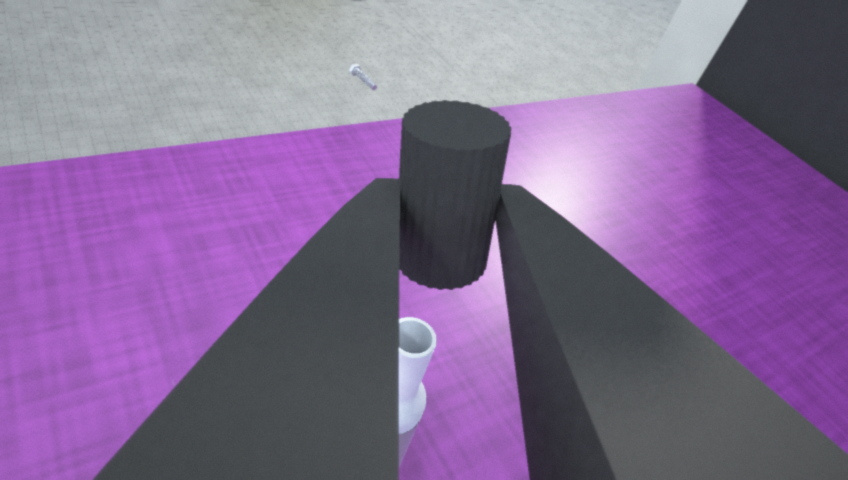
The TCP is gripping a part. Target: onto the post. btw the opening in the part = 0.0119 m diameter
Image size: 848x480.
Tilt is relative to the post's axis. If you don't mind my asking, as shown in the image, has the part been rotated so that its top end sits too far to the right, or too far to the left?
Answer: Its top end sits 9.7° too far to the left.
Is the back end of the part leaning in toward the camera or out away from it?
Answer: away
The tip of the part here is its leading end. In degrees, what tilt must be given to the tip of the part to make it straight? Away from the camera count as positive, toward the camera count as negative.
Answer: +4.0°
